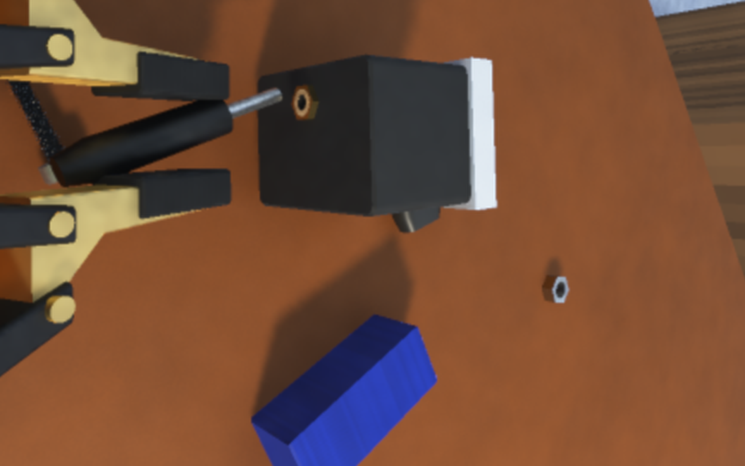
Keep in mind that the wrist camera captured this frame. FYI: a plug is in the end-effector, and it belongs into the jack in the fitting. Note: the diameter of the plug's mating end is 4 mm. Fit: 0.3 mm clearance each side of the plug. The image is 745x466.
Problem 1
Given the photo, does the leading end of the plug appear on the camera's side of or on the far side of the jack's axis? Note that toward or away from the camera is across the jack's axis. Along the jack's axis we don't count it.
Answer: Far side
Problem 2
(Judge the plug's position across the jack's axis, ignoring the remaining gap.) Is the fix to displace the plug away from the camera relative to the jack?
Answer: No
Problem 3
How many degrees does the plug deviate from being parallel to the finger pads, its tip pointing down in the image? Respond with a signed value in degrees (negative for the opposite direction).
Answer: -19
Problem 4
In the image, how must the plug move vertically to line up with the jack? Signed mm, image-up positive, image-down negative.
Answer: -2.2 mm
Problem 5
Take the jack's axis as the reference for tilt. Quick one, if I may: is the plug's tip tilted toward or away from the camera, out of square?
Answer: Away
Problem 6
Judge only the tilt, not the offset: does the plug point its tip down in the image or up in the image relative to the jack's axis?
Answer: Up
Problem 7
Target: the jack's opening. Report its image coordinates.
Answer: (301, 102)
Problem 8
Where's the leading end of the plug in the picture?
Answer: (279, 93)
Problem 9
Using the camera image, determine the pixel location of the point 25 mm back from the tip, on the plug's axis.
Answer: (195, 123)
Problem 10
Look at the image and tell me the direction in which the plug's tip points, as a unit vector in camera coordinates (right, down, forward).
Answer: [0.62, -0.34, 0.70]
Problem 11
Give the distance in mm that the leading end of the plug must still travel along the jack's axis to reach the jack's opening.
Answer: 5.5 mm
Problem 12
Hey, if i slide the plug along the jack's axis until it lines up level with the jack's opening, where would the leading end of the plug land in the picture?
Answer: (296, 94)
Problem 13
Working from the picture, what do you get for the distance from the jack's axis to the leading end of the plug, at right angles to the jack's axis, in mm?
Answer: 3.6
